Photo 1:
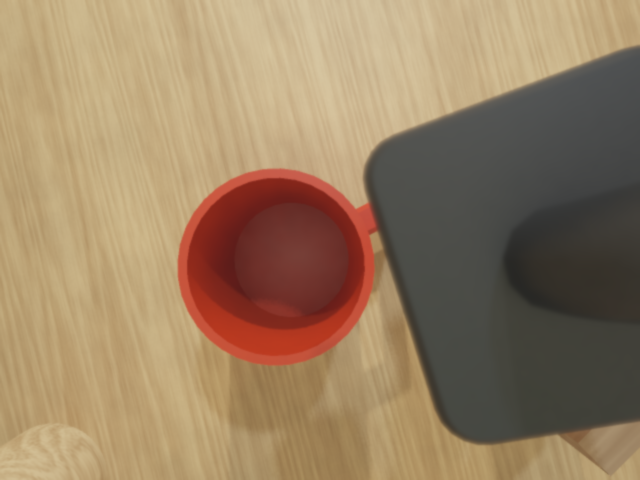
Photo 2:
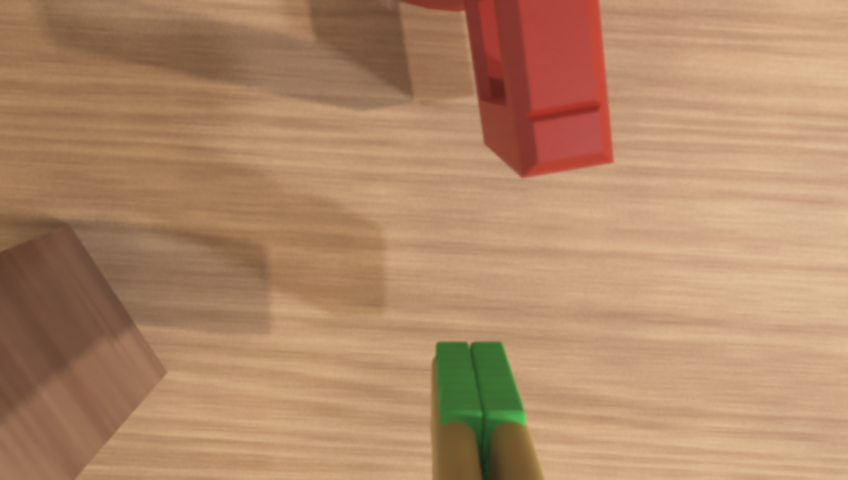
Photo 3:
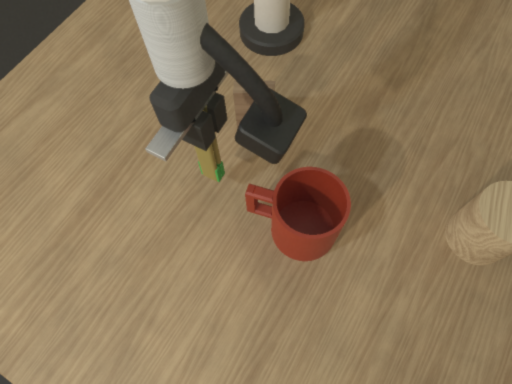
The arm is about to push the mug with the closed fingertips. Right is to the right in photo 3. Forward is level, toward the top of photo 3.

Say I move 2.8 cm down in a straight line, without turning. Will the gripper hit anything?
No
